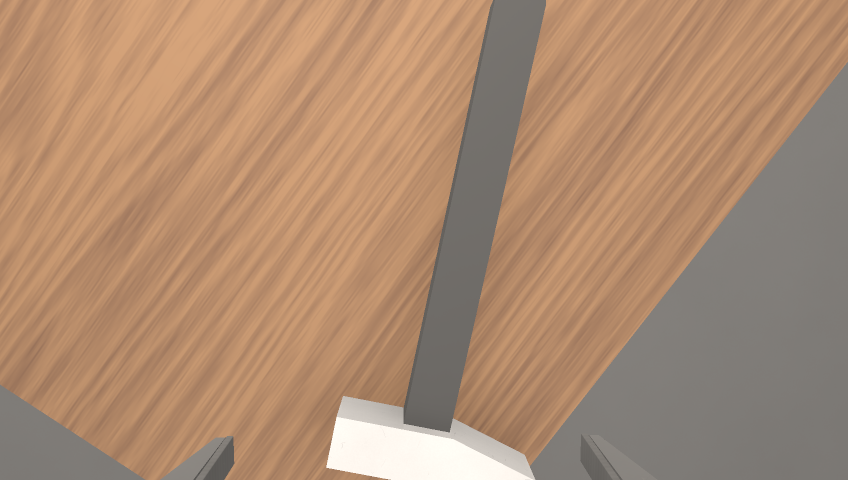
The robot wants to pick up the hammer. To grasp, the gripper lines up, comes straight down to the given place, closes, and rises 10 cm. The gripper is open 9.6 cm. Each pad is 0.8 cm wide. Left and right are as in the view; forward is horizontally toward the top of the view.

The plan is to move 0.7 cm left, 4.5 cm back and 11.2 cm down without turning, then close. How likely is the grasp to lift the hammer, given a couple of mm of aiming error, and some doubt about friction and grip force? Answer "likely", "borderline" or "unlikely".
unlikely

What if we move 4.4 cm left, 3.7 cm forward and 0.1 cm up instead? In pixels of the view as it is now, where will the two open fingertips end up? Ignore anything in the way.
[59, 321] and [423, 321]

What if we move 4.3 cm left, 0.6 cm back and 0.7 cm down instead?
[92, 460] and [426, 457]
